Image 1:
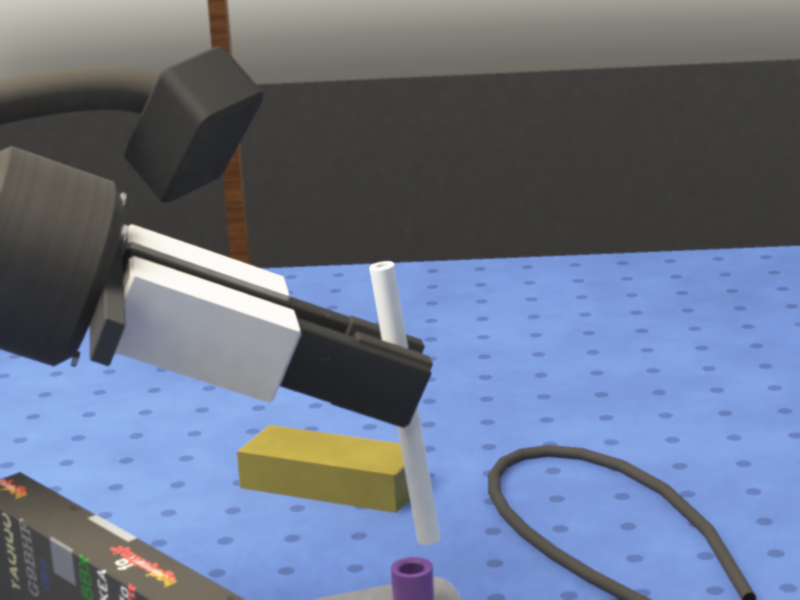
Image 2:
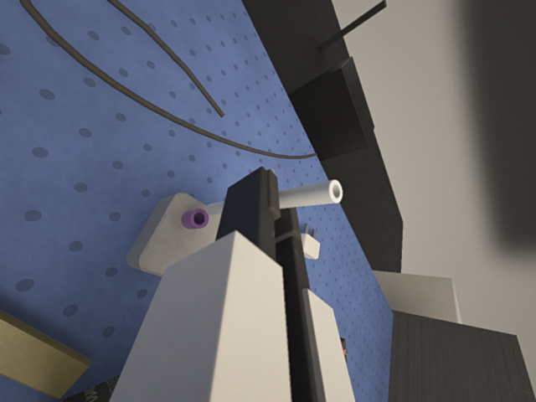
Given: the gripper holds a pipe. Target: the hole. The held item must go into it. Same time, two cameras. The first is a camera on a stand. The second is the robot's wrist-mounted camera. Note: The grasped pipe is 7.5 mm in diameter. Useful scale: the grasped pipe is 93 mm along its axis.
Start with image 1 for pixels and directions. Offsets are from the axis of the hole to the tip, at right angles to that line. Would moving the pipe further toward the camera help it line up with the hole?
Yes
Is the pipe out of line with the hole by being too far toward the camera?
No
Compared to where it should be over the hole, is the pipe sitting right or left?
right
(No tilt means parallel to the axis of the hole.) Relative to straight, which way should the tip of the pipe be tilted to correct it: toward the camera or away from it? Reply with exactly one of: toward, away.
away
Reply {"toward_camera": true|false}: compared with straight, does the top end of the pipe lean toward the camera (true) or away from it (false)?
{"toward_camera": false}
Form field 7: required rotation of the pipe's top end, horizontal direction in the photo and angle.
Right, 6°
